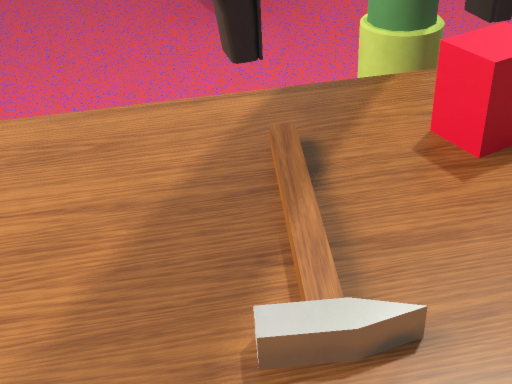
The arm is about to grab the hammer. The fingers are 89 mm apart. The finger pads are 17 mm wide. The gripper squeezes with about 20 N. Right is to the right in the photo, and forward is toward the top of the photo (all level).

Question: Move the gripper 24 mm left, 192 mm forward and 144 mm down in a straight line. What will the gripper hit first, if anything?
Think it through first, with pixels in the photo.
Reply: Path of the gripper's tip: [370, 33] to [289, 133]
Height above the table: 173 mm to 29 mm
Nothing is in the way.
Answer: Nothing
